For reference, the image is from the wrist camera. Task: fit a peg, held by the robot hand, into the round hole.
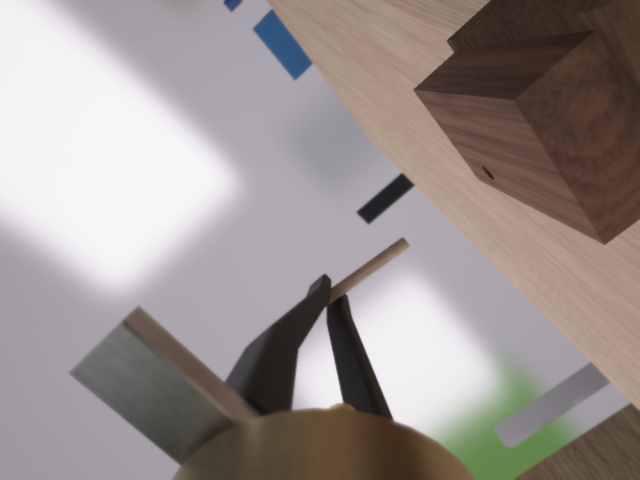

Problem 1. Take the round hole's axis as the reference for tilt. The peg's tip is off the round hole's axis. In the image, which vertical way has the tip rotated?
Down

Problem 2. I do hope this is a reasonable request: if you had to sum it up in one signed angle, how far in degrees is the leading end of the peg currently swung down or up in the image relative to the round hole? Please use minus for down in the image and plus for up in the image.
-4°

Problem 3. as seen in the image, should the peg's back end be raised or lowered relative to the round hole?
it should be lowered.

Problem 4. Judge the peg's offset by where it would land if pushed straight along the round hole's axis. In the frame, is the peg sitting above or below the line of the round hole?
Below

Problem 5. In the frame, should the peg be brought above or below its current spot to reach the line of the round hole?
Above
